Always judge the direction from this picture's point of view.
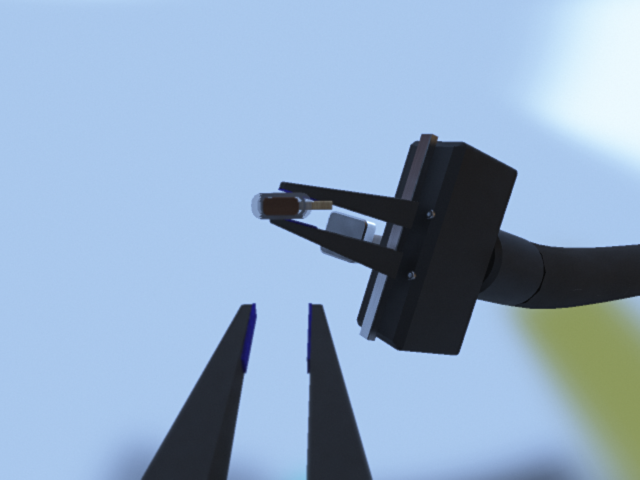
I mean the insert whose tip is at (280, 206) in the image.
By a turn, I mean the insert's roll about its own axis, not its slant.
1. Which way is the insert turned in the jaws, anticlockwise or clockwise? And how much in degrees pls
17° anticlockwise
